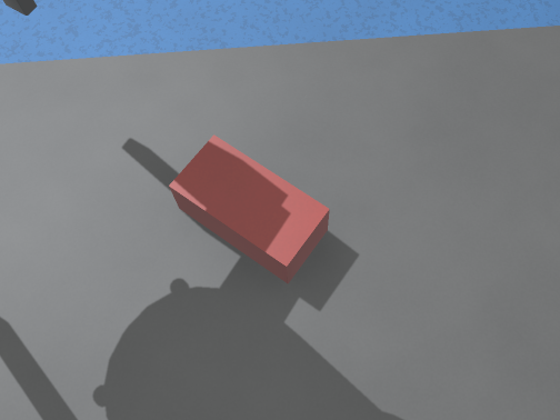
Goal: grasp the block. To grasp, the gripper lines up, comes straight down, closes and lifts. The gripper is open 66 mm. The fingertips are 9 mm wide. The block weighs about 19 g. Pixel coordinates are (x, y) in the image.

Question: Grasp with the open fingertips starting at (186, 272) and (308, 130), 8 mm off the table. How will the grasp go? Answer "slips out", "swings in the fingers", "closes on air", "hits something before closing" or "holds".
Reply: holds
